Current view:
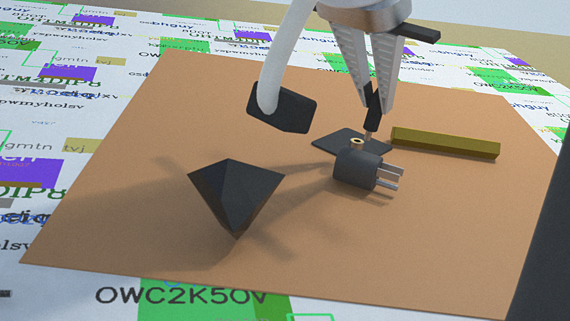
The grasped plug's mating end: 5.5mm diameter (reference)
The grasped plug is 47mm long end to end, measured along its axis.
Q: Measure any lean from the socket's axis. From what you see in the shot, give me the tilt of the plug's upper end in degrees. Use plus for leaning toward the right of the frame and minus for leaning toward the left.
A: 4°

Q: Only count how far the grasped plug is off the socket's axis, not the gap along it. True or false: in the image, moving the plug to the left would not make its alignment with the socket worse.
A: True
